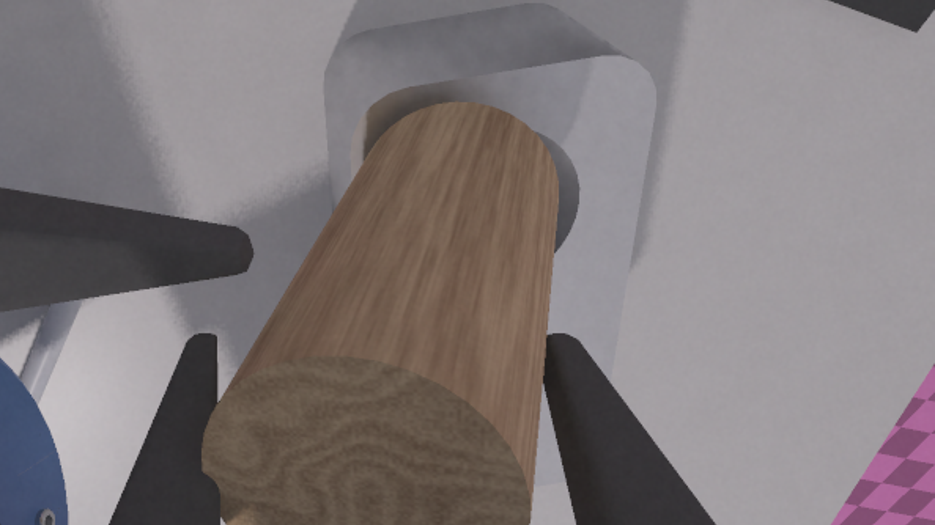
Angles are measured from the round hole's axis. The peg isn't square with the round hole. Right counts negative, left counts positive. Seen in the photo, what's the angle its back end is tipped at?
21.6°

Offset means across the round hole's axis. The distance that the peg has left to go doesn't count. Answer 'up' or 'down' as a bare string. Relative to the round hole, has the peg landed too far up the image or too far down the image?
up

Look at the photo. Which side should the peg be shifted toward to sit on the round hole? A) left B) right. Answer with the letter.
B

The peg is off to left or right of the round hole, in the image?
Left
